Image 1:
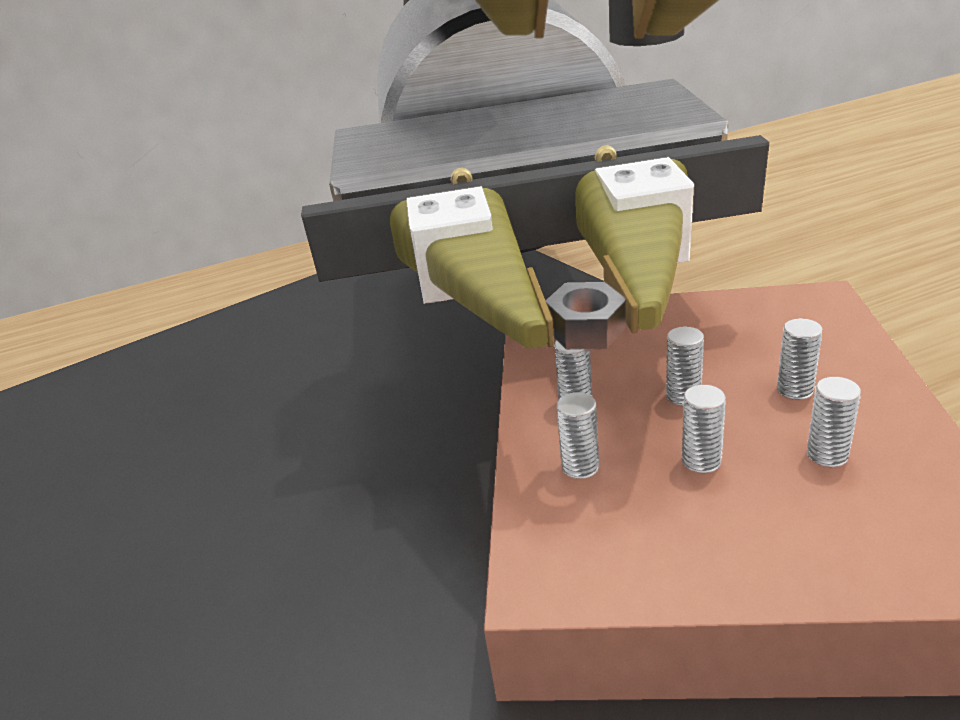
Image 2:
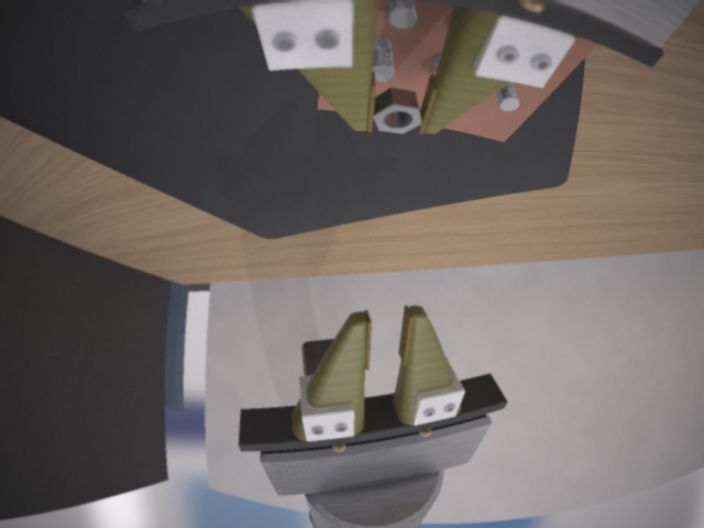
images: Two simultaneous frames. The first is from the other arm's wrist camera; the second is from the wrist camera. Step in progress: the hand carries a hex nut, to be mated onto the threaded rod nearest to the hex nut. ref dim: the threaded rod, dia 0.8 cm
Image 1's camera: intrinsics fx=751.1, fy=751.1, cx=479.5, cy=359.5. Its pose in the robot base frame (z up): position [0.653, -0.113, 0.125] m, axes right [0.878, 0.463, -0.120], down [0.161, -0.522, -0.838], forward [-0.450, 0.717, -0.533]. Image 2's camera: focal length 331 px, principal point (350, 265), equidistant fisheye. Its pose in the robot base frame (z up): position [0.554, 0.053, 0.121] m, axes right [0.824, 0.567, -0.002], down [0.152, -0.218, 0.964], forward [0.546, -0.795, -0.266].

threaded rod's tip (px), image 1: (576, 403)
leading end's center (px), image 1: (585, 330)
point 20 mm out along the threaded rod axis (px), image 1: (570, 314)
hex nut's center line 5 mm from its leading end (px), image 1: (585, 308)
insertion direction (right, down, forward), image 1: [0.12, 0.84, 0.53]
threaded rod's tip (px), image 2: (382, 73)
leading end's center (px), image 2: (395, 102)
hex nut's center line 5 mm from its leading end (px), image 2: (397, 115)
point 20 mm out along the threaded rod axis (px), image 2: (386, 118)
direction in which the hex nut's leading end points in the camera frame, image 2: [-0.03, -0.98, 0.20]
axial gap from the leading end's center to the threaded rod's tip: 15.0 mm
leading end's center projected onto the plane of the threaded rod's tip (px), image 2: (392, 69)
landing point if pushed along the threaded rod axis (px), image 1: (588, 395)
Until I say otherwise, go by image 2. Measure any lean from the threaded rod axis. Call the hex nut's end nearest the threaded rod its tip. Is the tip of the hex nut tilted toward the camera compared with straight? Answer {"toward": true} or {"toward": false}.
{"toward": true}
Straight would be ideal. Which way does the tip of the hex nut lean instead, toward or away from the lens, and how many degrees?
Toward the lens, 4°
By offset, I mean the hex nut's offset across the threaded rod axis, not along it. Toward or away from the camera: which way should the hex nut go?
Away from the camera
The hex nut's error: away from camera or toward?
Toward the camera.
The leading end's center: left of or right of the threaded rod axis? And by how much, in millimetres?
3.3 mm right
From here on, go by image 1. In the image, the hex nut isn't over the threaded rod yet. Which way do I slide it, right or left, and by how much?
Left, 2.6 mm
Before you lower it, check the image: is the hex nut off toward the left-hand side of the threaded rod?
No
